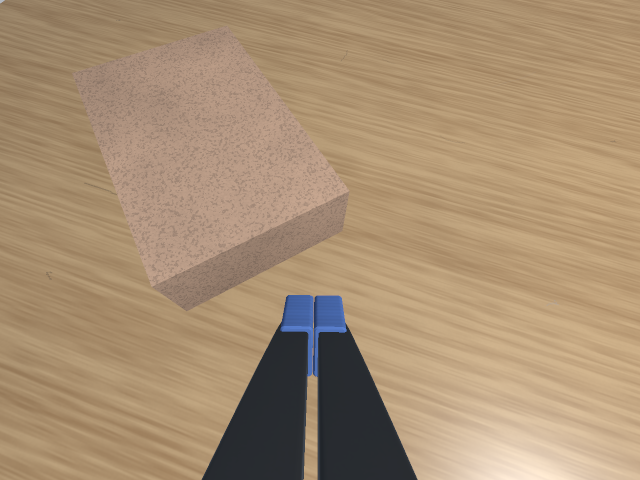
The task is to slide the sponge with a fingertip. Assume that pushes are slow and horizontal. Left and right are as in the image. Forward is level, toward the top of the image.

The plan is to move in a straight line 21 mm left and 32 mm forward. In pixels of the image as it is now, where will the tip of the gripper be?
[256, 230]

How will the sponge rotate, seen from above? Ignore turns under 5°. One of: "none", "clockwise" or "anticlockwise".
none

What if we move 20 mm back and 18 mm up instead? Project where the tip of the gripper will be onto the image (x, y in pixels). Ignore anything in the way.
[313, 379]
